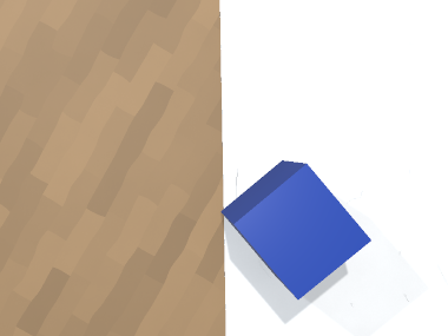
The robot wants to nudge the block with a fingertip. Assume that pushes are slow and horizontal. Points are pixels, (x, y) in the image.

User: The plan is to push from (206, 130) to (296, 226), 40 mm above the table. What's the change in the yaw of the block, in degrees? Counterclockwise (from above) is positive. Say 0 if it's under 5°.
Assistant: 0
